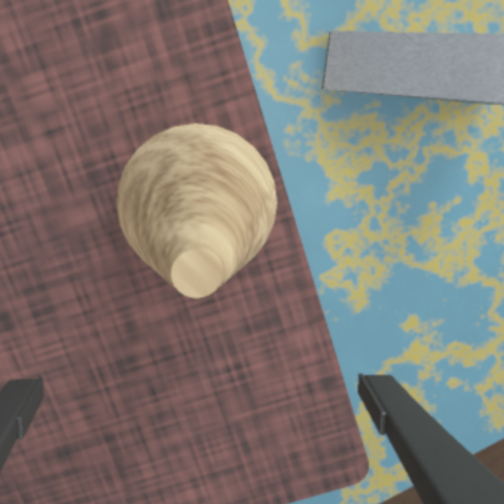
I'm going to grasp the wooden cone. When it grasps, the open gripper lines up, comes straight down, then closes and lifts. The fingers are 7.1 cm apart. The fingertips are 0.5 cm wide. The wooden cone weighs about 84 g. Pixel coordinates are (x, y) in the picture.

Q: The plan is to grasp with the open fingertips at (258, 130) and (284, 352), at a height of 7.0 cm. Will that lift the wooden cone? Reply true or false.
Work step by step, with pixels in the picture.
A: Way in: clear.
Between the pads: nothing. They close 0.8 cm to the side of it.
Answer: false
